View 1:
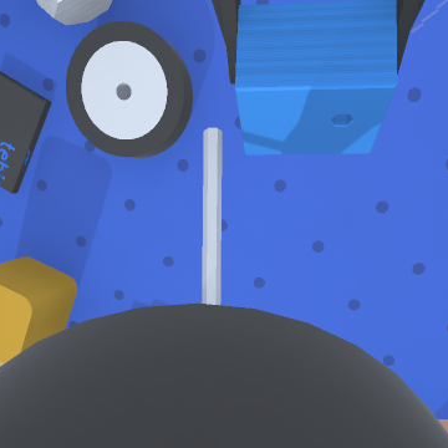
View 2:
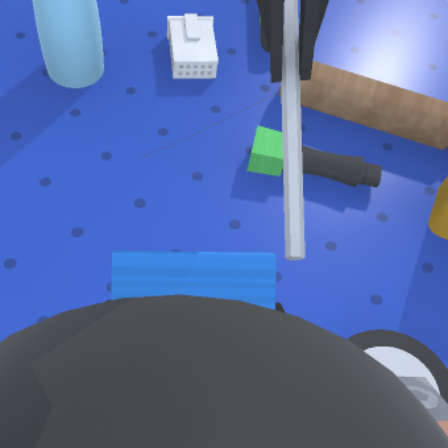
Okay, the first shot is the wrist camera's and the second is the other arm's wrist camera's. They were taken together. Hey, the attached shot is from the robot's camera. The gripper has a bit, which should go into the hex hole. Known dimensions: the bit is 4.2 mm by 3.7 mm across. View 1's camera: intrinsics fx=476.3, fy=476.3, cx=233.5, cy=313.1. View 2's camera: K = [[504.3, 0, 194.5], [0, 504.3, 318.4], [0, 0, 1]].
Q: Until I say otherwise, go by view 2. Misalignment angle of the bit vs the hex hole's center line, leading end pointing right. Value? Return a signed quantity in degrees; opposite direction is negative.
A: 1
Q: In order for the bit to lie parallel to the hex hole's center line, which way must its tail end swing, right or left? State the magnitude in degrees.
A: 1 degree right
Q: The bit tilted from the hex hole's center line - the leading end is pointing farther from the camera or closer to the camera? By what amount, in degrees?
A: 8 degrees closer
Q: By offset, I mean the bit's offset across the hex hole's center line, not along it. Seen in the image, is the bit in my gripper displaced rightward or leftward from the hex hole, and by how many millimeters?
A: Rightward, 29 mm
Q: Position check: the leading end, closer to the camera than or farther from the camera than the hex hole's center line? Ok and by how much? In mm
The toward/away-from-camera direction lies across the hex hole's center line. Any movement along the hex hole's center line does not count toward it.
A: 4 mm farther
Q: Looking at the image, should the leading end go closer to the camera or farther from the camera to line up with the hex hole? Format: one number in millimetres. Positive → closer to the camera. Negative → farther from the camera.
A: 4
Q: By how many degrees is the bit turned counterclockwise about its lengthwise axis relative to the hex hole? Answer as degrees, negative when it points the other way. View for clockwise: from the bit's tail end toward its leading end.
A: -8
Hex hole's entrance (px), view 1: (342, 120)
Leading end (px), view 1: (213, 130)
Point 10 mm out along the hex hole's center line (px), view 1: (341, 164)
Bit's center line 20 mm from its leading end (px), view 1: (212, 217)
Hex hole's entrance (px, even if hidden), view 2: (163, 257)
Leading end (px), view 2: (295, 258)
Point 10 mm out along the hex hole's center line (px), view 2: (163, 210)
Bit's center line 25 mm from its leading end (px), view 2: (292, 150)
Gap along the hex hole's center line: 0 mm
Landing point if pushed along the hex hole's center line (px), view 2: (295, 260)
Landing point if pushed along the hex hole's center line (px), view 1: (213, 128)
